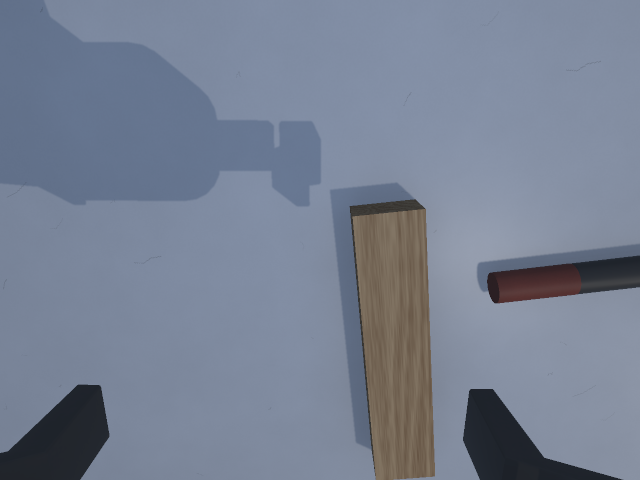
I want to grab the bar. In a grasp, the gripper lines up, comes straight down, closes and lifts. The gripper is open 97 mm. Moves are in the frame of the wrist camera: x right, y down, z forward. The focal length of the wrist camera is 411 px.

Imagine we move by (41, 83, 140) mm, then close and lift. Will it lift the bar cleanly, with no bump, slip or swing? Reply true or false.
true
